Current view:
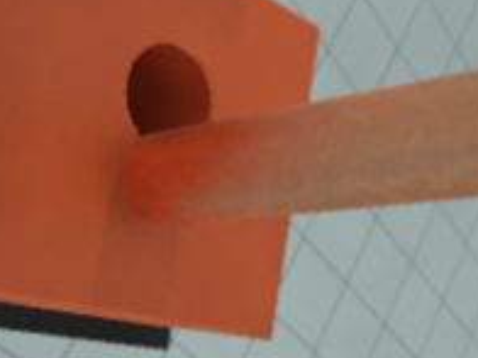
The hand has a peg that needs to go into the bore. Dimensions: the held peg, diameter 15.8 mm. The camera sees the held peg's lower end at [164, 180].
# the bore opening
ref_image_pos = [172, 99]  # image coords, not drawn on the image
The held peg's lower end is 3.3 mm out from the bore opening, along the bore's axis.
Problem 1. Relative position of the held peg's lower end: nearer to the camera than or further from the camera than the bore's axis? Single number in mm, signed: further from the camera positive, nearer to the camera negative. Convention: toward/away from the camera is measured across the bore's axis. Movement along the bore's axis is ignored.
-5.7
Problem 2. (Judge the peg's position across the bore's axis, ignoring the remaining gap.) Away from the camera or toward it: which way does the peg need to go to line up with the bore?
away
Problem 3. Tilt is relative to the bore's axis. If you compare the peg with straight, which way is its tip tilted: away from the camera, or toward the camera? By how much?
Away from the camera, 7 degrees
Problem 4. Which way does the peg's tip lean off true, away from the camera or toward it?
Away
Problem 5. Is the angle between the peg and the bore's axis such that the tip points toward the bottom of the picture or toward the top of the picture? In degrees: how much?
6 degrees down
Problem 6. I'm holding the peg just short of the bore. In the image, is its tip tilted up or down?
Down
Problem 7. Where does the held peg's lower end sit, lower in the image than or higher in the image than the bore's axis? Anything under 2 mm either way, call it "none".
Lower
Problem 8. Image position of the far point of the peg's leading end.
[203, 178]
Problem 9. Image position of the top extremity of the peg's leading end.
[158, 132]
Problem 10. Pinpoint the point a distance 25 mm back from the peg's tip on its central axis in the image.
[260, 166]
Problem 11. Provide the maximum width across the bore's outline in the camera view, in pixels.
111
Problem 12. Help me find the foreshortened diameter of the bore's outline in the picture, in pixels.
83
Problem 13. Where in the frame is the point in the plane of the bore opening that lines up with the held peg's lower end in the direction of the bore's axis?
[150, 179]
